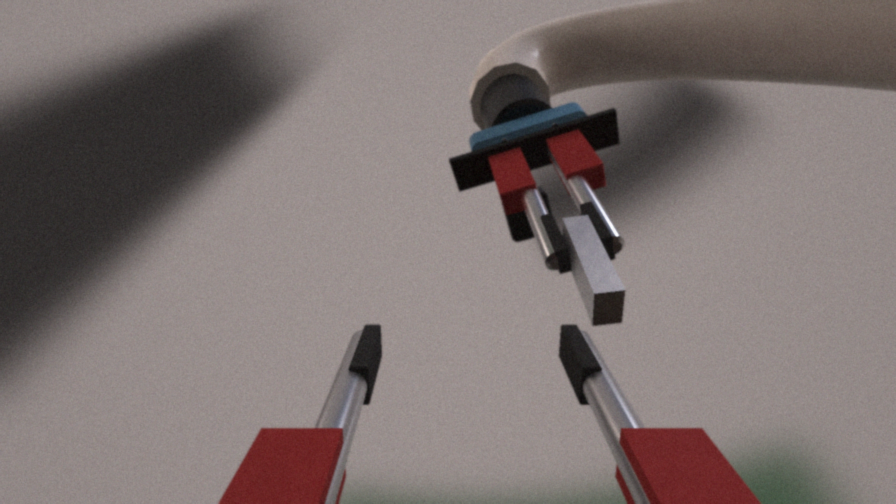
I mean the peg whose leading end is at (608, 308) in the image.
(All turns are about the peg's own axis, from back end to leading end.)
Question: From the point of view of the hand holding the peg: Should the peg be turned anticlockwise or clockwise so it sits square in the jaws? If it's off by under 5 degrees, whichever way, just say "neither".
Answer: clockwise

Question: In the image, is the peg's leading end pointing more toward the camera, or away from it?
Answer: toward
